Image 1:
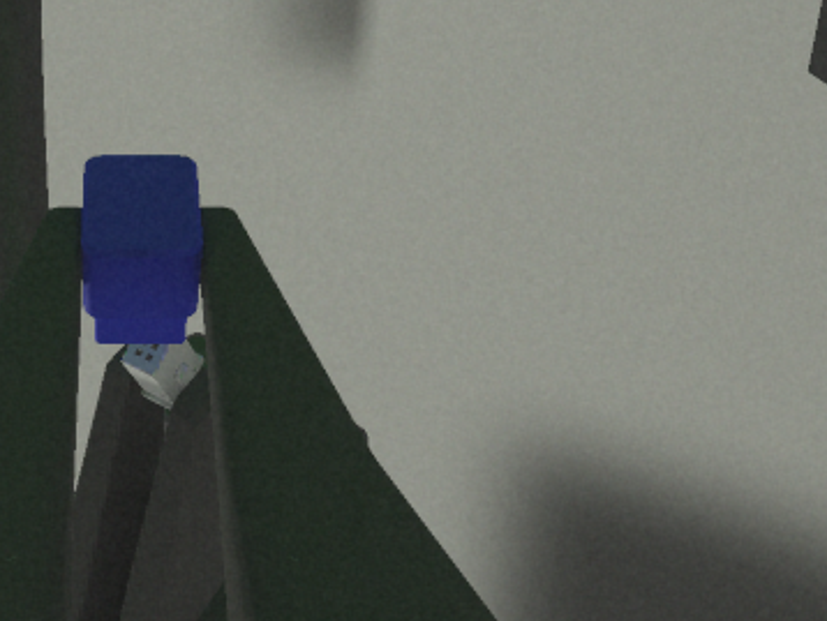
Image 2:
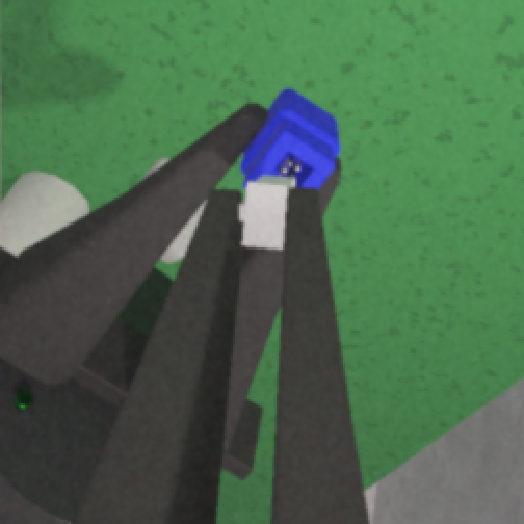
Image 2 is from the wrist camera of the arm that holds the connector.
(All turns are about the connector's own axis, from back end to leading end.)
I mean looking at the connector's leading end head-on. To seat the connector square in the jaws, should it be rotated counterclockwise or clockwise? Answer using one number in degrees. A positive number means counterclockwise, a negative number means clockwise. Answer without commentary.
-6
